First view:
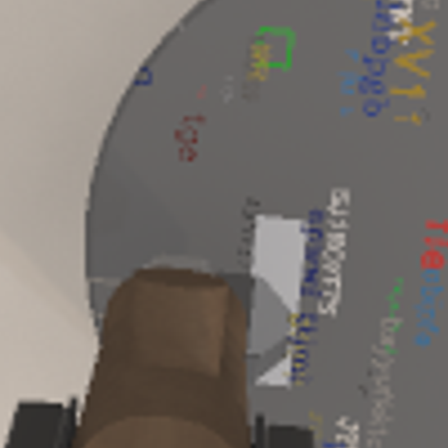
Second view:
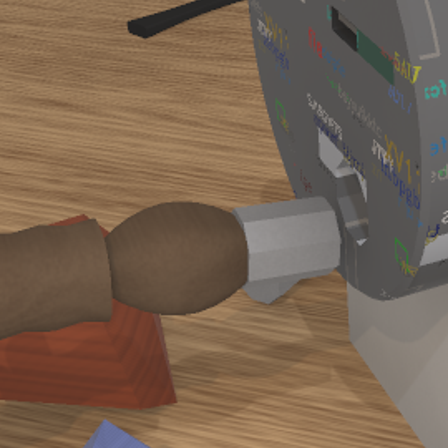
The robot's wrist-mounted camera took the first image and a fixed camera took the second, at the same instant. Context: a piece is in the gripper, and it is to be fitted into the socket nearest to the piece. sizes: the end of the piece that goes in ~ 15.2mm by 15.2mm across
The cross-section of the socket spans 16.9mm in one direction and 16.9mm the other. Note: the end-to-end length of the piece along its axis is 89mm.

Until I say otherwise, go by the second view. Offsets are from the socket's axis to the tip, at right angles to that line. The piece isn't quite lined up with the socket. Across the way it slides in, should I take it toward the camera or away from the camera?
toward
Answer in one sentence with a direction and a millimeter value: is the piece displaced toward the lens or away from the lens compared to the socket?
It is displaced 7.7 mm away from the lens.
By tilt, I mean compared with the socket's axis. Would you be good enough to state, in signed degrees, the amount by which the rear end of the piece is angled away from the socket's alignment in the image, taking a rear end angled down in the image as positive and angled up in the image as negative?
-6°
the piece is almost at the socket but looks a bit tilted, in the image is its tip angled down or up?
its tip is angled down.
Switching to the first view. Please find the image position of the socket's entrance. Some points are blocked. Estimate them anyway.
[234, 328]
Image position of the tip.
[177, 304]
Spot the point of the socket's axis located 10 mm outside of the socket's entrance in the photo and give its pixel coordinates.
[228, 345]
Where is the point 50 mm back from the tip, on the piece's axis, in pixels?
[168, 395]
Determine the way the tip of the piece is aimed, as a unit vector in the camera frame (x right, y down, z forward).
[-0.01, -0.20, 0.98]
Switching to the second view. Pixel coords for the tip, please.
[327, 235]
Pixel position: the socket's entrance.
[351, 202]
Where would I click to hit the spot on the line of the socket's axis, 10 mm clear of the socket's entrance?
[305, 214]
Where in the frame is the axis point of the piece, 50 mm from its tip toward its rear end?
[75, 273]
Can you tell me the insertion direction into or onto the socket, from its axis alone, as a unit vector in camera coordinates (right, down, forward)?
[0.88, -0.21, 0.44]
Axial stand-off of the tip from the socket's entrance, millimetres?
4.2 mm
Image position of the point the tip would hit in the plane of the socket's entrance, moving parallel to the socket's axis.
[346, 230]
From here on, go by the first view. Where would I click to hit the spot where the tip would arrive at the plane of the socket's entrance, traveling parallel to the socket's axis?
[180, 298]
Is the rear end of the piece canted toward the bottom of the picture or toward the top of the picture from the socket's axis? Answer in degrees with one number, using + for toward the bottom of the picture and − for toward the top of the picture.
-1
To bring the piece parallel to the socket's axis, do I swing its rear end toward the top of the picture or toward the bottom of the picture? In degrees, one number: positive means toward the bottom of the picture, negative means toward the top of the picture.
1
